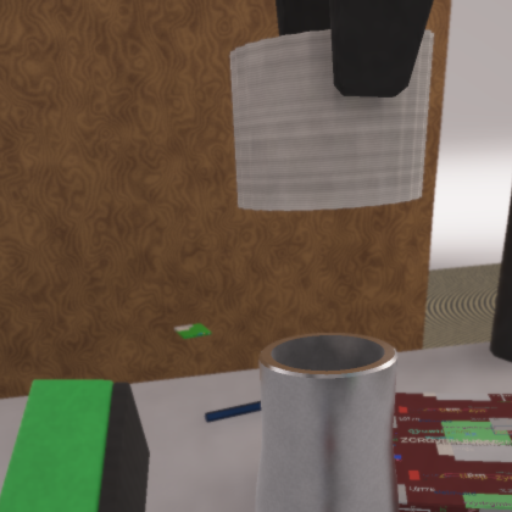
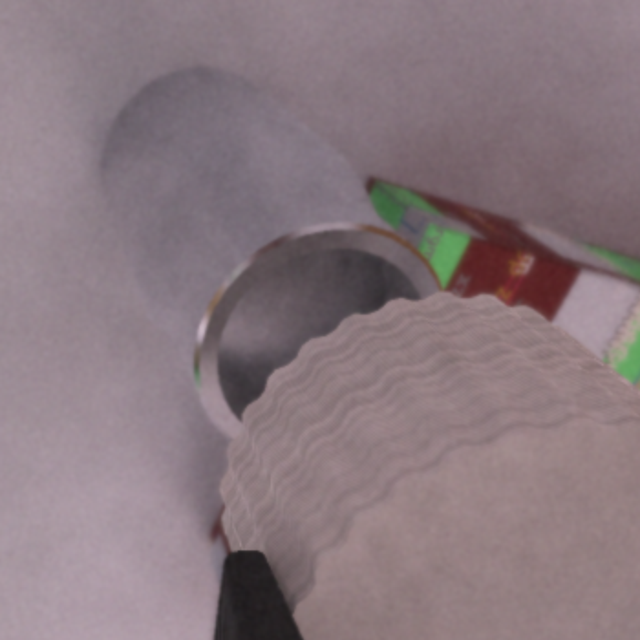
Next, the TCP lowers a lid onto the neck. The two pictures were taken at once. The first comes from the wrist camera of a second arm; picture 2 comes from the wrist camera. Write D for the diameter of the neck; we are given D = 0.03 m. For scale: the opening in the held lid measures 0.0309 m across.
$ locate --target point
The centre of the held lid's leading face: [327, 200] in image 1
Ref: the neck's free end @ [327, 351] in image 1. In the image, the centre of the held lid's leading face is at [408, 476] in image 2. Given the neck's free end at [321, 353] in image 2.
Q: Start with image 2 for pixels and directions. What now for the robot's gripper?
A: It's lined up and straight, so slide it straight on.
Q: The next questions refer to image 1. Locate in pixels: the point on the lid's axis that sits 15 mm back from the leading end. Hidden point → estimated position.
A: [328, 112]
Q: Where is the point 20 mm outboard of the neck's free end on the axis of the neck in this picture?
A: [327, 257]
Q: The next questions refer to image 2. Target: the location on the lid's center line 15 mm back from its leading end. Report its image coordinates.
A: [469, 564]
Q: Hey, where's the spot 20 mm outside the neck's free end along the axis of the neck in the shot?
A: [373, 427]
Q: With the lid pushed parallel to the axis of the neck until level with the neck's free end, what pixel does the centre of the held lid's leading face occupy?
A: [320, 351]
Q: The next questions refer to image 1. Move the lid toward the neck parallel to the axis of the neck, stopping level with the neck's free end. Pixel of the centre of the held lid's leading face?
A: [326, 351]
